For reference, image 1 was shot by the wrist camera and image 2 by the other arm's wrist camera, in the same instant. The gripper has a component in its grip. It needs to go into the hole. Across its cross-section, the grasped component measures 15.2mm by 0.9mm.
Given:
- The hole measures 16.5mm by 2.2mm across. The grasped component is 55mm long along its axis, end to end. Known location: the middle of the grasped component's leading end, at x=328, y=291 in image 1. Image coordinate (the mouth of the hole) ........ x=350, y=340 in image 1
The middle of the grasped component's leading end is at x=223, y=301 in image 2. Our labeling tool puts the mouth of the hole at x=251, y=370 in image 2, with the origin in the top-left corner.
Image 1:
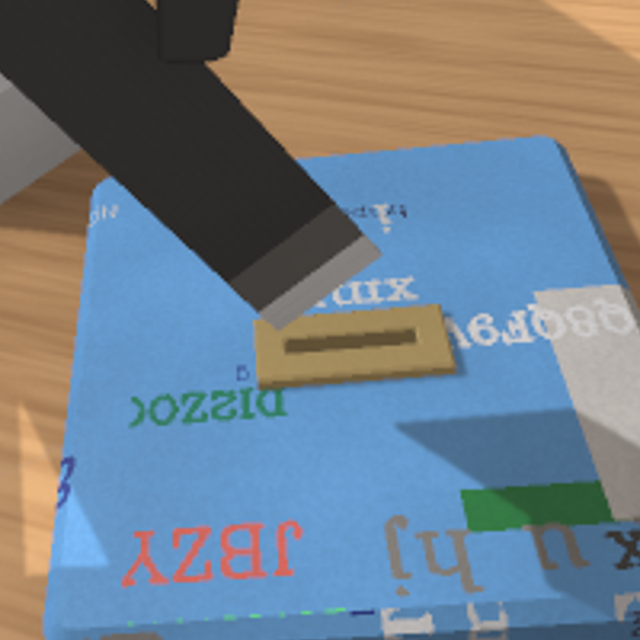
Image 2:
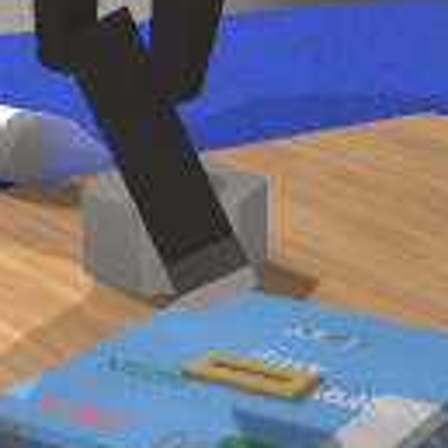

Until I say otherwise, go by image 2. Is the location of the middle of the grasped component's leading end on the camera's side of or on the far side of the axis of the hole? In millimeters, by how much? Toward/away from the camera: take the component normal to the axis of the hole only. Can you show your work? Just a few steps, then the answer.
Image 2: lower end at x=223, y=301, hole at x=251, y=370
Image 1: lower end at x=328, y=291, hole at x=350, y=340
Let g be the gap along the axis, d the offset away from image 2's camera, and s the offset to the right in image 2
s ≈ -5.0 mm
In image 2 it looks 12.3 mm out along the axis: 0.92 g + 0.4 d = 12.3
In image 1 it looks -2.2 mm across the axis (right is positive): -0.62 d + 0.78 s = -2.2
Solving: g = 14.6 mm, d = -2.7 mm
Answer: Camera's side, 2.7 mm
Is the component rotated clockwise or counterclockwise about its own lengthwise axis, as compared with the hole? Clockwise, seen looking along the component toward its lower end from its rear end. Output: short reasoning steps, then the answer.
Across its lower end, its midline runs from x=188, y=317 to x=258, y=285
Matched to the hole, that would run from x=193, y=314 to x=254, y=287
So it's rolled about 13° counterclockwise
Answer: Counterclockwise
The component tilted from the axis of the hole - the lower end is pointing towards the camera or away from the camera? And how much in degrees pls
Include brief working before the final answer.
If it were straight, the component would be seen about 69° from end-on
It's seen about 88° from end-on
Its rear end leans 88 - 69 = 19° away from the camera, so its lower end points towards the camera
Answer: Towards, 19°
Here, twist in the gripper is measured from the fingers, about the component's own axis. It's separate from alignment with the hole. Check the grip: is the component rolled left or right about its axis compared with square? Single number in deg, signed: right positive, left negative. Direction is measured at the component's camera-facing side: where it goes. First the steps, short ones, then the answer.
Across its lower end, its midline runs from x=188, y=317 to x=258, y=285
Square in the fingers, that would run from x=193, y=314 to x=254, y=287
So it's rolled about 13° right
Answer: 13
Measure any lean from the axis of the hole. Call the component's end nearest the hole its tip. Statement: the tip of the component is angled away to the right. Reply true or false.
true
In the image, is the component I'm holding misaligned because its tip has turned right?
Yes
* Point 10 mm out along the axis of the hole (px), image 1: x=347, y=285
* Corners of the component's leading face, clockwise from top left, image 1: x=276, y=326, x=380, y=250, x=382, y=255, x=278, y=331
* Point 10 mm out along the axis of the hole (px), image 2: x=251, y=319
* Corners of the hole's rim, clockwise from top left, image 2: x=210, y=363, x=217, y=359, x=292, y=377, x=285, y=382
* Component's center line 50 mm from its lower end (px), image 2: x=104, y=49
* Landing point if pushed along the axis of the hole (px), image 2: x=223, y=377
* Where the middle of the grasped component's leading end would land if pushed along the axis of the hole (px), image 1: x=334, y=373
